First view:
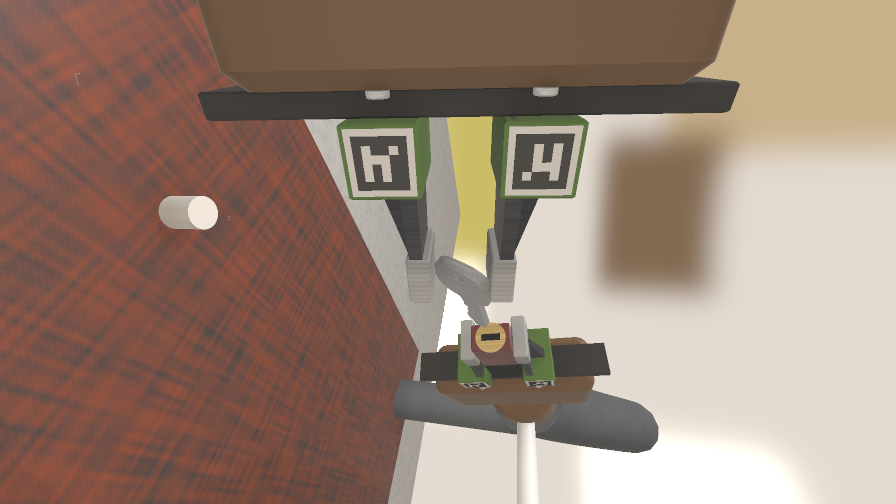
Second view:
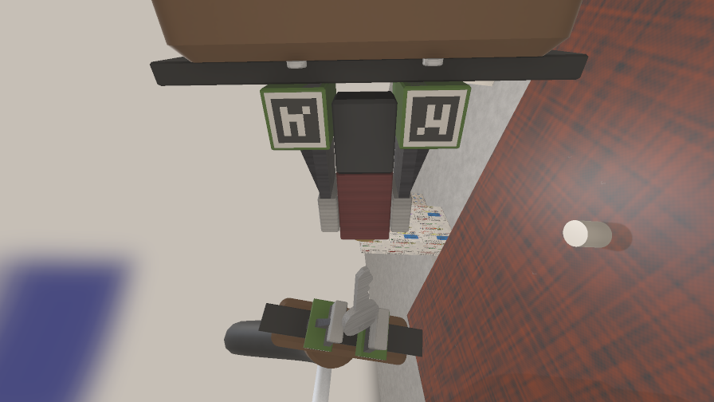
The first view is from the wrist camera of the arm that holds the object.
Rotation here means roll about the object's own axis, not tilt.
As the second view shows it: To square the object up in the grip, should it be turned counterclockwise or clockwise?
clockwise
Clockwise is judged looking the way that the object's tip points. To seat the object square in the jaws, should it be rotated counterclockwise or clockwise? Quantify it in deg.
32 degrees counterclockwise
